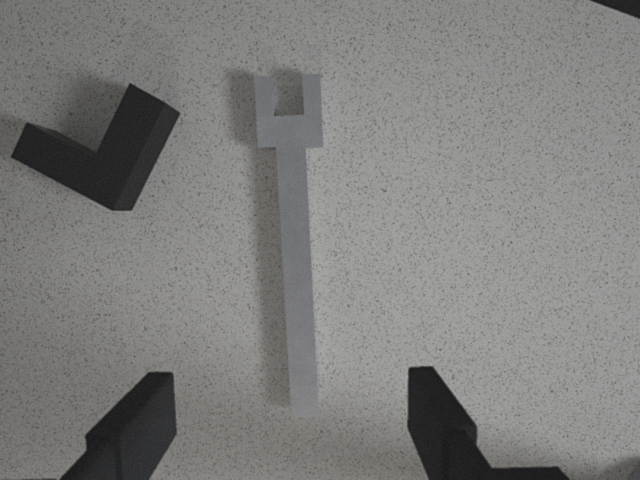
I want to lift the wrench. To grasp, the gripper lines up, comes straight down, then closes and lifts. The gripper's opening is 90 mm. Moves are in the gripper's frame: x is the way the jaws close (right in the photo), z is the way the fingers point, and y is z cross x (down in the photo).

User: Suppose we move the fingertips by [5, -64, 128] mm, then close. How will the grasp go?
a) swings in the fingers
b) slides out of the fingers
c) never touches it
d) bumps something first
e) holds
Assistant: e

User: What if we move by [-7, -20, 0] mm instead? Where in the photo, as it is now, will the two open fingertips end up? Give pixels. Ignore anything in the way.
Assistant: [154, 354] and [389, 350]

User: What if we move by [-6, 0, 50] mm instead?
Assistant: [202, 349] and [370, 346]
